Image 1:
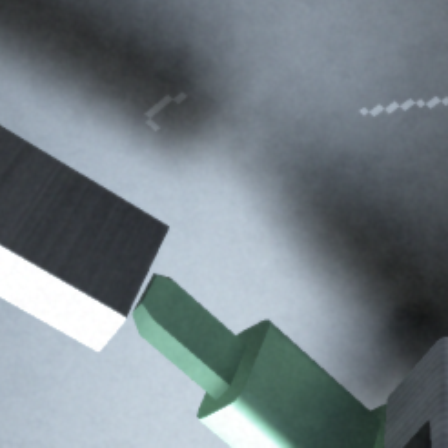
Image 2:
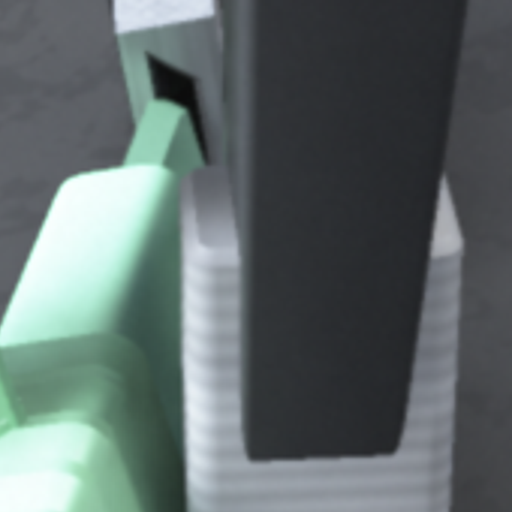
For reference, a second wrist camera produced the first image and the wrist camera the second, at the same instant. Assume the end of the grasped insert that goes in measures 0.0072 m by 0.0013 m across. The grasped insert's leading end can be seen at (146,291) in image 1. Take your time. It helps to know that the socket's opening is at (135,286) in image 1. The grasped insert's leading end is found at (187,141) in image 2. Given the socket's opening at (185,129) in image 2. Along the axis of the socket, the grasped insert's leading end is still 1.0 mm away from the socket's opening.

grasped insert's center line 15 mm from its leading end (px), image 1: (257,387)
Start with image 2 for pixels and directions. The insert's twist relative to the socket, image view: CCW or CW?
CCW
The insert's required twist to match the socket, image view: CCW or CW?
CW
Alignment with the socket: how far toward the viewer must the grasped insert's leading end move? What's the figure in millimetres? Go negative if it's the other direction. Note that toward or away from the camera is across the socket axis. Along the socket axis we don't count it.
0
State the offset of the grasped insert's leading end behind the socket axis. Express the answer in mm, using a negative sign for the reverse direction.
0
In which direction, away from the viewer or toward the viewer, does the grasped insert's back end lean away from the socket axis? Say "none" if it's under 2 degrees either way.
none
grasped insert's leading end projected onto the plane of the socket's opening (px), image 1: (136,285)
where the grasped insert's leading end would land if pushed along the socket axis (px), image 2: (186,131)
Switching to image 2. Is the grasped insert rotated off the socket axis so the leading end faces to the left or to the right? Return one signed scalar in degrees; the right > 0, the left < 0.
13.7
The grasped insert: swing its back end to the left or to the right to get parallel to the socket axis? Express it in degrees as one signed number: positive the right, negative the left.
13.7
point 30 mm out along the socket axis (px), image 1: (398,439)
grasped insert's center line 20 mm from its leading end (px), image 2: (108,356)
